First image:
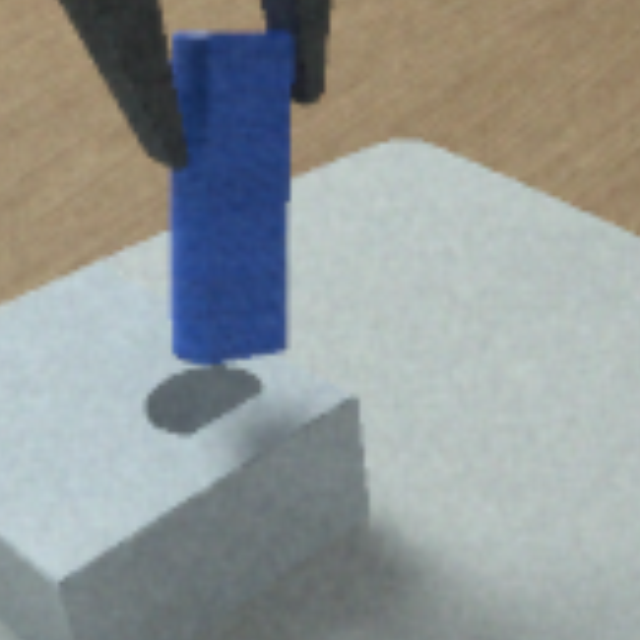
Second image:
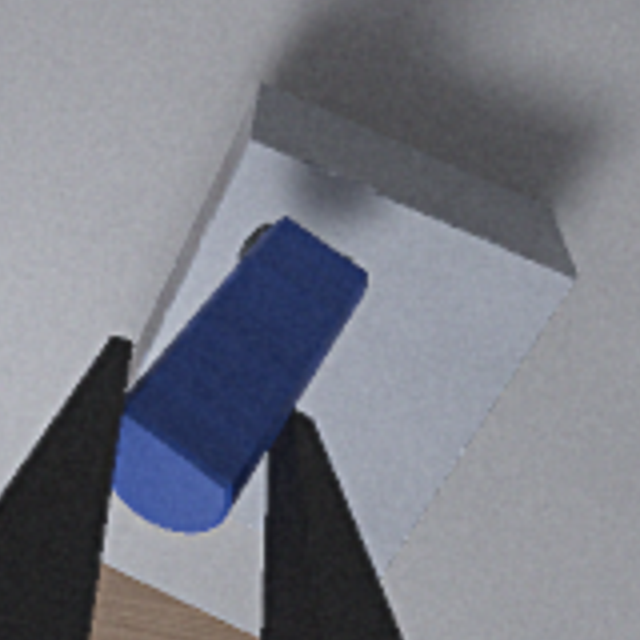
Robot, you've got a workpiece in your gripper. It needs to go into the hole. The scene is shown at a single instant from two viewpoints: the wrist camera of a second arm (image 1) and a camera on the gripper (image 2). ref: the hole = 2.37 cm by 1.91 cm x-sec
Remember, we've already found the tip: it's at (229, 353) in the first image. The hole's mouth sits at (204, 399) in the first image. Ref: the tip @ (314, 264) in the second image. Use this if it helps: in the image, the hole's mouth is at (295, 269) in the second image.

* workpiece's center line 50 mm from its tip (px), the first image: (231, 78)
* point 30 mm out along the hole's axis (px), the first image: (179, 264)
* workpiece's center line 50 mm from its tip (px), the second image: (187, 436)
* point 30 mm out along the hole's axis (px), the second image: (289, 358)
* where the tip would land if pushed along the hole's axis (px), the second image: (315, 226)
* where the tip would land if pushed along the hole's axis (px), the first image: (240, 417)

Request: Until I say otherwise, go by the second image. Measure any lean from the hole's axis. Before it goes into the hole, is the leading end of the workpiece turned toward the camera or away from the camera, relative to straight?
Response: toward

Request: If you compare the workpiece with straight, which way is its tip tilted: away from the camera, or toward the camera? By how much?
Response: Toward the camera, 2 degrees

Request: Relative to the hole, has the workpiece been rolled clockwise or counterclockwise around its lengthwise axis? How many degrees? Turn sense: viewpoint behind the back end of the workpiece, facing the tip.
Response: clockwise, 4°

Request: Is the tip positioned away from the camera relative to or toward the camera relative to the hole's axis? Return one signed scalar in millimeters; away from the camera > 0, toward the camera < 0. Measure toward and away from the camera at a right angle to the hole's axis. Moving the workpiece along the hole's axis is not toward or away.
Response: -9.9

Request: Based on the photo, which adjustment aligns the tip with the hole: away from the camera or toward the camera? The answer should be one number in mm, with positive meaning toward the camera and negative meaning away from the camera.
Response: -9.9

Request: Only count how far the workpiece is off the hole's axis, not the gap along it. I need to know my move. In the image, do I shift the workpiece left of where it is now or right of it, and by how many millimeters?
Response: Left of it, 3.4 mm

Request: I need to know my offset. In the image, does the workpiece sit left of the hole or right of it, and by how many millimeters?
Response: Right of it, 3.4 mm

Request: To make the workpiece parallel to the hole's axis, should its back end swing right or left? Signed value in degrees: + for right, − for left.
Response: 20

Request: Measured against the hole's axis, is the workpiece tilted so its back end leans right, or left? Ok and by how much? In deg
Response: left, 20°
